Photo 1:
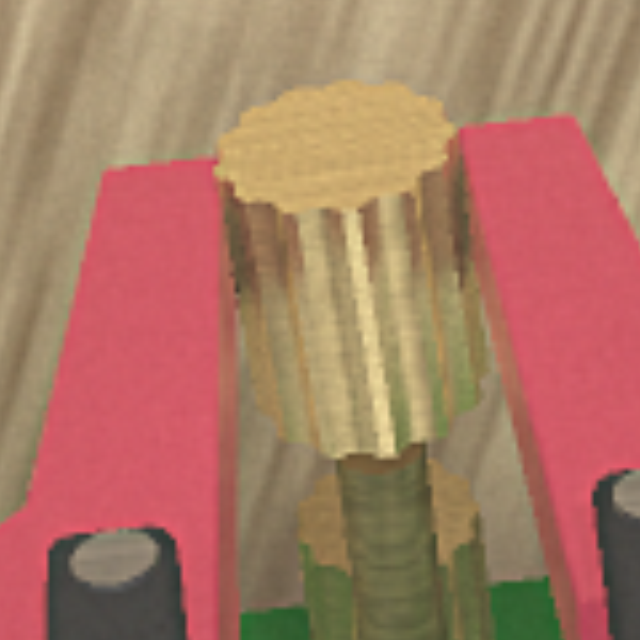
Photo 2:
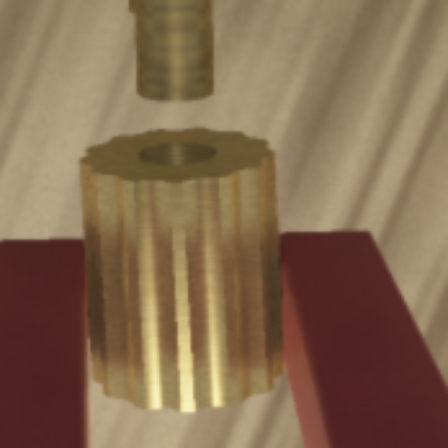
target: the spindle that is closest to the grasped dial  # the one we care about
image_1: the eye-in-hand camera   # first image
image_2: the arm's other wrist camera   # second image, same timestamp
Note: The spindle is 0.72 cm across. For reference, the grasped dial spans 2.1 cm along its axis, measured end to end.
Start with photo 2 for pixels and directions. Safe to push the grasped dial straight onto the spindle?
Yes. It's lined up and straight, so push it straight on.

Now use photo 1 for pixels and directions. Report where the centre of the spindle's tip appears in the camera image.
(379, 444)

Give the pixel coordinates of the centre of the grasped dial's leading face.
(371, 378)

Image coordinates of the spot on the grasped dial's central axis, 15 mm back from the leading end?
(345, 213)

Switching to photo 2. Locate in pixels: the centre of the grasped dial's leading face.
(176, 153)

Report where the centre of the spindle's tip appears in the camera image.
(175, 91)

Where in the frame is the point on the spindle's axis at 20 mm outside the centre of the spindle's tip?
(179, 296)

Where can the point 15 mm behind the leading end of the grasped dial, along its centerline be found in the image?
(185, 308)

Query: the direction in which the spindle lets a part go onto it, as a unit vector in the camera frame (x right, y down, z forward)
[-0.03, -0.99, -0.13]

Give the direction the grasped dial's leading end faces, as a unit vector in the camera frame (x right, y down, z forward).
[-0.06, -0.99, -0.09]

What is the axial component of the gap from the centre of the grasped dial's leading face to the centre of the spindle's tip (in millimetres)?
6.0

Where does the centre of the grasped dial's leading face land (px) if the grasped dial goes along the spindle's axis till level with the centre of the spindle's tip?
(175, 91)

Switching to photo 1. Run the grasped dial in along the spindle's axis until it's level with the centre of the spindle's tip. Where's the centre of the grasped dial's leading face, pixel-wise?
(379, 444)

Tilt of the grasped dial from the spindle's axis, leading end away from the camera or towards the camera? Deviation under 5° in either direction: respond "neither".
neither

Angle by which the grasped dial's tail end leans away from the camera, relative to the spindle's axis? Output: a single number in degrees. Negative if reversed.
-2
